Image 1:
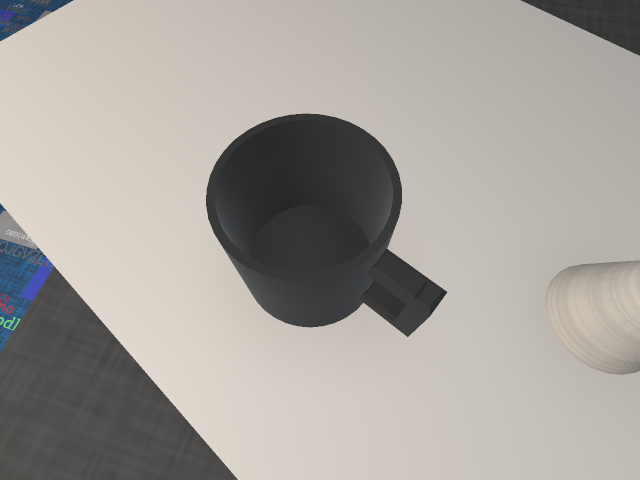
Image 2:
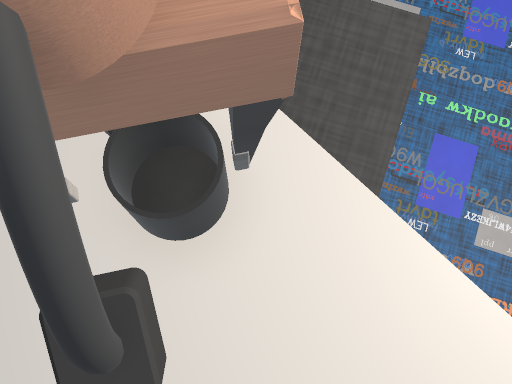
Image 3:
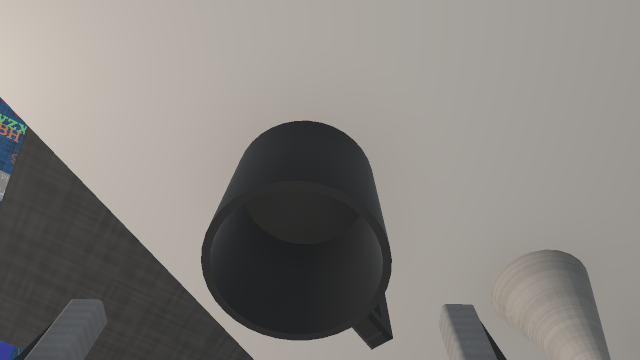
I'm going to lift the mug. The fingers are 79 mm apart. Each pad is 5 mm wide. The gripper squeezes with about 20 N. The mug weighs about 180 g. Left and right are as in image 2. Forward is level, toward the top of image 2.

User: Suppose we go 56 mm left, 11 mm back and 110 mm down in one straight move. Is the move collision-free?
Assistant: No.
